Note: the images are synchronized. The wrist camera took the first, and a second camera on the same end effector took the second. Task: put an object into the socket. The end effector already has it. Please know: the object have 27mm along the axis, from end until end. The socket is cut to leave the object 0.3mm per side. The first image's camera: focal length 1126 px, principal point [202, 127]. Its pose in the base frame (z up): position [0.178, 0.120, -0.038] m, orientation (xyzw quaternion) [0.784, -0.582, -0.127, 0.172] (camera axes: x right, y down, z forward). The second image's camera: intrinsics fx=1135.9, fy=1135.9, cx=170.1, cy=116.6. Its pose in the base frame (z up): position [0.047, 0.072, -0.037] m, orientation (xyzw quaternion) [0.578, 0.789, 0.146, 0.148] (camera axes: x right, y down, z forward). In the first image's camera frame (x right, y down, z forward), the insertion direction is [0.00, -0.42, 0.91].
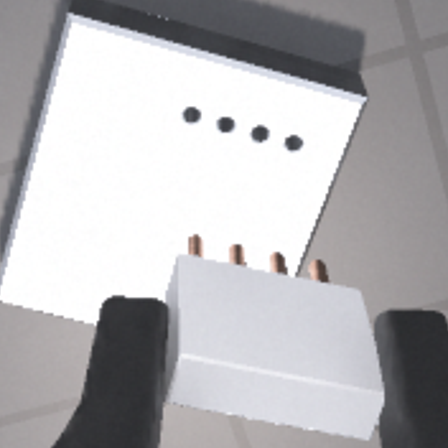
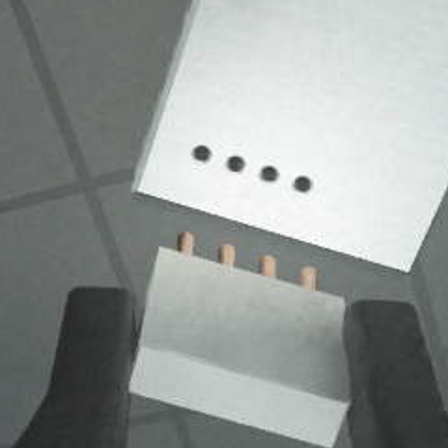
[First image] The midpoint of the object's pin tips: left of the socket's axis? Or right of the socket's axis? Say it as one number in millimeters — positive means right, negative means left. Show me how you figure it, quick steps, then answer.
Tip at [256, 254], socket at [243, 130]
Gap along the axis ≈ 29.2 mm
Pushed straight in, it lands at [247, 148]
Its miss has a component of 3.1 px right
Scale that way ≈ 7.01 px/mm
Offset = 3.1 / 7.01 = 0.4 mm
=> 0.4

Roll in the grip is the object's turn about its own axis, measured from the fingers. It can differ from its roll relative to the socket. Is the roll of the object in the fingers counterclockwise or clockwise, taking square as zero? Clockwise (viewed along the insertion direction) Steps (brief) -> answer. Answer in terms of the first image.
Across its tip, its midline runs from [187, 239] to [324, 268]
Square in the fingers, that would run from [185, 253] to [327, 255]
So it's rolled about 13° clockwise
=> clockwise

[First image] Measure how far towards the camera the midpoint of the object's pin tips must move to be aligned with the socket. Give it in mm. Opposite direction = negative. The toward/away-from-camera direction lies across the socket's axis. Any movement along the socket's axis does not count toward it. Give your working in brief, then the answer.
The first image: tip at [256, 254], socket at [243, 130]
The second image: tip at [247, 257], socket at [252, 170]
Let g be the gap along the axis, d the offset away from the first image's camera, and s the offset to the right in the first image
s ≈ 0.4 mm
In the first image it looks 14.9 mm out along the axis: 0.42 g + 0.91 d = 14.9
In the second image it looks 10.4 mm out along the axis: 0.44 g - 0.89 d + 0.05 s = 10.4
Solving: g = 29.3 mm, d = 2.8 mm
=> 2.8

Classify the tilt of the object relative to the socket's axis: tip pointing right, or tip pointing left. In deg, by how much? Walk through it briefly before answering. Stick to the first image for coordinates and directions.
Tip at [256, 254]
20 mm back along its center line: [271, 356]
If it were straight, that would be at [264, 354]
The difference has a component of 6.4 px right
At about 9.66 px/mm, that's 6.4 / 9.66 = 0.7 mm
Its rear end leans asin(0.7 / 20) = 2° that way, so its tip points left
=> left, 2°

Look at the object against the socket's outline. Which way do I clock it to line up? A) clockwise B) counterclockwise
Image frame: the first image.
A
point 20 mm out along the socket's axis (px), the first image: [248, 196]
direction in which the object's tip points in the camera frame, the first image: [-0.03, -0.43, 0.90]
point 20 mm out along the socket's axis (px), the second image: [252, 239]
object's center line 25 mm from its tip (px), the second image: [237, 384]
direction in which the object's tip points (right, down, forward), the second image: [0.10, -0.39, 0.91]
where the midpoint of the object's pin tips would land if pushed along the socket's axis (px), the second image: [247, 151]

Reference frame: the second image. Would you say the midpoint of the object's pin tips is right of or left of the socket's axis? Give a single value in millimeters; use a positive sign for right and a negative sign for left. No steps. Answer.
-0.6

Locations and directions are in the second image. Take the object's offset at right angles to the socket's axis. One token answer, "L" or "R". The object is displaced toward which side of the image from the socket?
L
